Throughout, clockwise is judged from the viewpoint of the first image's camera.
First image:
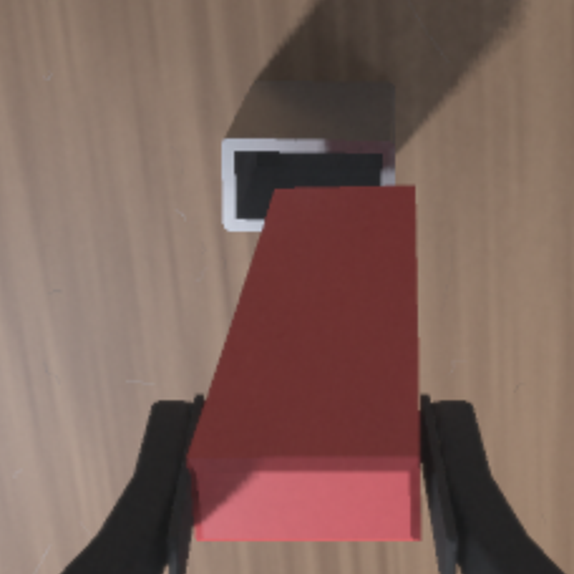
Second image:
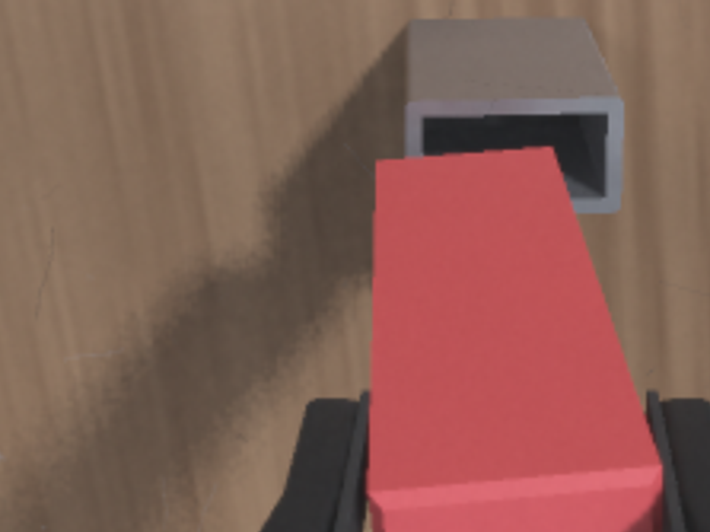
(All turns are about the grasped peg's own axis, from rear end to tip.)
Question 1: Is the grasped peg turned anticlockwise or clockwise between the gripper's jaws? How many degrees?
anticlockwise, 3°

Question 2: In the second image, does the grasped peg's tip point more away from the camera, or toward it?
away

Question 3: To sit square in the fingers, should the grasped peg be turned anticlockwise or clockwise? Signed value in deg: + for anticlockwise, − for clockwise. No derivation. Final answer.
-3
